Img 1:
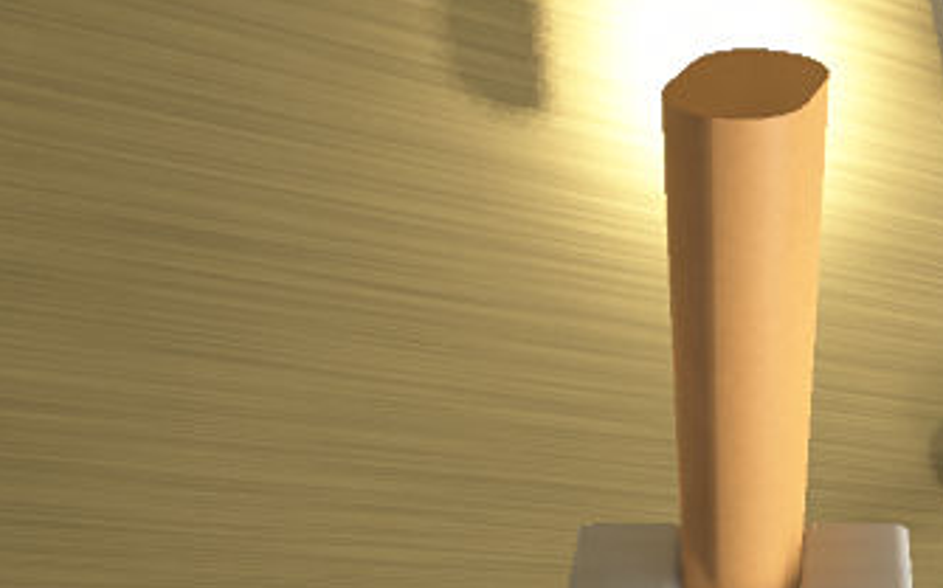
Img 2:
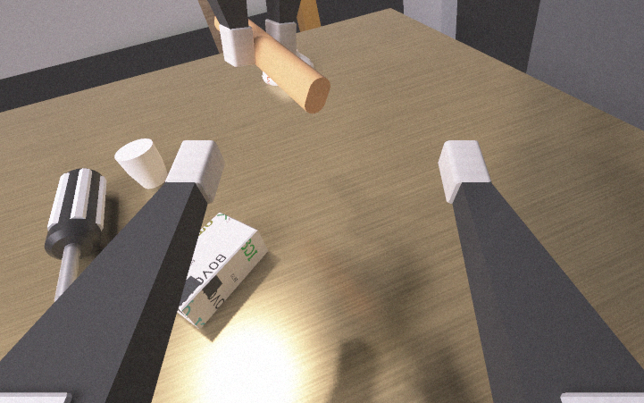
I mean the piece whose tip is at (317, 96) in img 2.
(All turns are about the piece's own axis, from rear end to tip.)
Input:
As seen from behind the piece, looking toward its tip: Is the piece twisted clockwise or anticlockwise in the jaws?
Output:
anticlockwise
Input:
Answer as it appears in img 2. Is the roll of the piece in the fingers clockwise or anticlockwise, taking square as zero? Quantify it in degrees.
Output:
15° clockwise
